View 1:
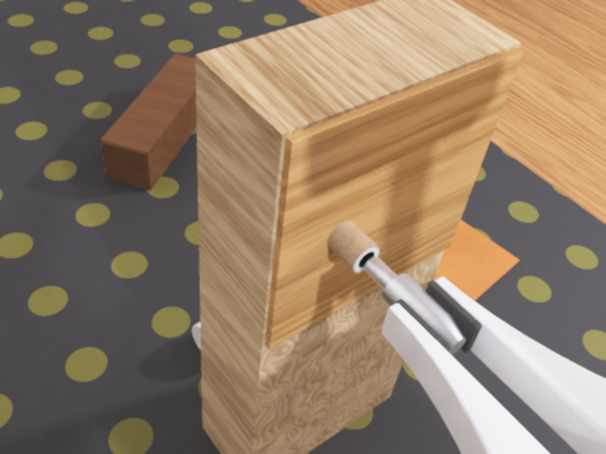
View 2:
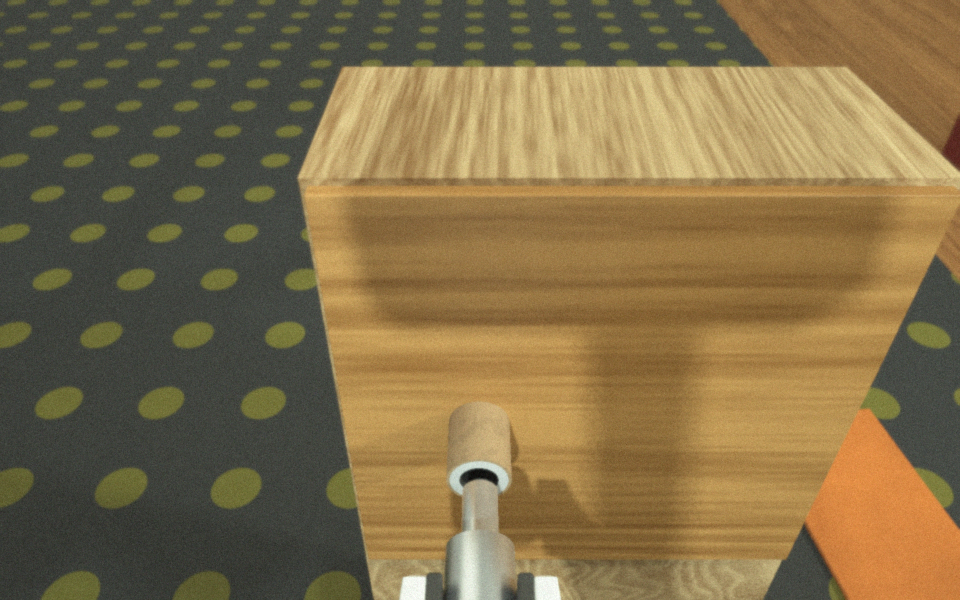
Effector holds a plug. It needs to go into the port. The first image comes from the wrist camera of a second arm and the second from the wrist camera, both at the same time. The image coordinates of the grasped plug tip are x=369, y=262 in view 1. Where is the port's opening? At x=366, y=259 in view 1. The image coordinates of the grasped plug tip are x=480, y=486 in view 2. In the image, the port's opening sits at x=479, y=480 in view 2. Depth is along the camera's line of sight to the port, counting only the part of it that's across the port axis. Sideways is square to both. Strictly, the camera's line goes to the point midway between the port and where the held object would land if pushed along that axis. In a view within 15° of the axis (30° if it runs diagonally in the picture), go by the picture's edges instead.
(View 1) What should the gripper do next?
It's lined up and straight, so slide it straight in.
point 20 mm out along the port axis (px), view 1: x=413, y=305
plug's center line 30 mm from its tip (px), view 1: x=442, y=333
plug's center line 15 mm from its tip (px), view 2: x=480, y=575
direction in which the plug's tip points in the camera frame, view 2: [0.00, -0.63, 0.78]
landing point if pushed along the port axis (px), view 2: x=480, y=480
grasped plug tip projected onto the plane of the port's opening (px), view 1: x=366, y=259
